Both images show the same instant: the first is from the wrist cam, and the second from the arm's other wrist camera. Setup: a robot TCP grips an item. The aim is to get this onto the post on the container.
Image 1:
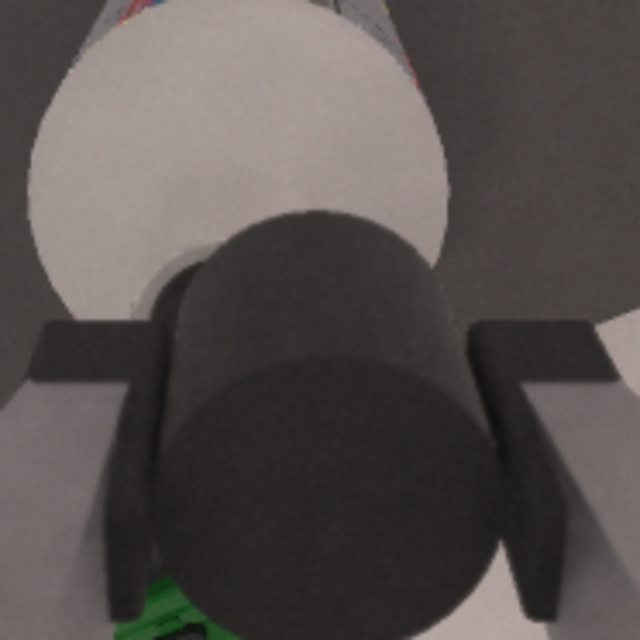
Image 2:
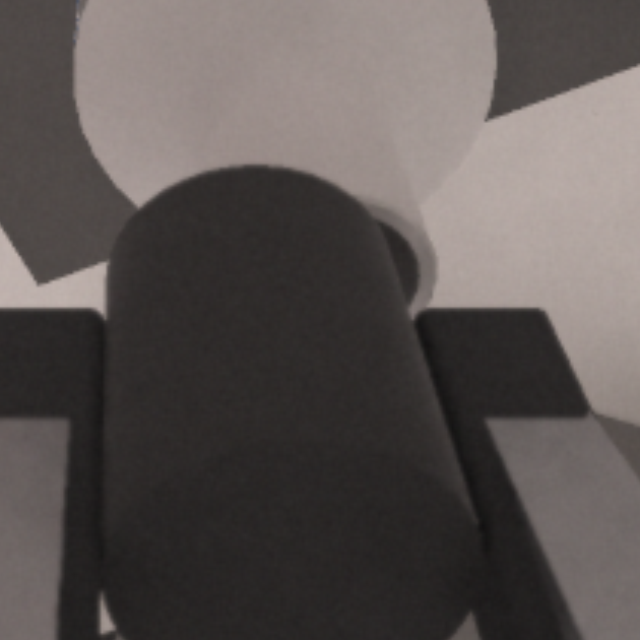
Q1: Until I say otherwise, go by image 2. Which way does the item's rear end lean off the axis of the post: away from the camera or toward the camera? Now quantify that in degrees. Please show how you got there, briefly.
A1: If it were straight, the item would be seen about 42° from end-on
It's seen about 42° from end-on
Its rear end leans 42 - 42 = 0°
Answer: 0°

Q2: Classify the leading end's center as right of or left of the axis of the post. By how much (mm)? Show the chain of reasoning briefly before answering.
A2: Leading end at (247, 279), post at (333, 281)
Gap along the axis ≈ 0.2 mm
Pushed straight on, it lands at (247, 278)
Its miss has a component of 83.3 px left
Scale that way ≈ 13.51 px/mm
Offset = 83.3 / 13.51 = 6.2 mm
Answer: Left, 6.2 mm

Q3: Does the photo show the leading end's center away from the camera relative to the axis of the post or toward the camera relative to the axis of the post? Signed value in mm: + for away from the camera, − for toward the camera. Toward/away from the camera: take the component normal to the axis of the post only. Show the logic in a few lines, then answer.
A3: Image 2: leading end at (247, 279), post at (333, 281)
Image 1: leading end at (314, 337), post at (231, 332)
Let g be the gap along the axis, d the offset away from image 2's camera, and s the offset to the right in image 2
s ≈ -6.2 mm
In image 2 it looks -1.4 mm out along the axis: 0.68 g + 0.74 d + 0.04 s = -1.4
In image 1 it looks 0.0 mm out along the axis: 0.44 g - 0.87 d + 0.24 s = 0.0
Solving: g = 0.1 mm, d = -1.7 mm
Answer: -1.7

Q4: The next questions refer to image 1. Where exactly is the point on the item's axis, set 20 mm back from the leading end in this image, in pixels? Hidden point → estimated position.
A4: (325, 478)

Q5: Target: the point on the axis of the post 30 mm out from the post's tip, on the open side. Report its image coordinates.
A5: (218, 570)

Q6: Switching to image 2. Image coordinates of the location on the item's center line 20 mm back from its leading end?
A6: (282, 517)

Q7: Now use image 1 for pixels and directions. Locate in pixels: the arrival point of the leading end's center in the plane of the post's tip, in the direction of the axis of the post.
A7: (314, 336)

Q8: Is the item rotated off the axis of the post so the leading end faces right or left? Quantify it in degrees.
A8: 0°
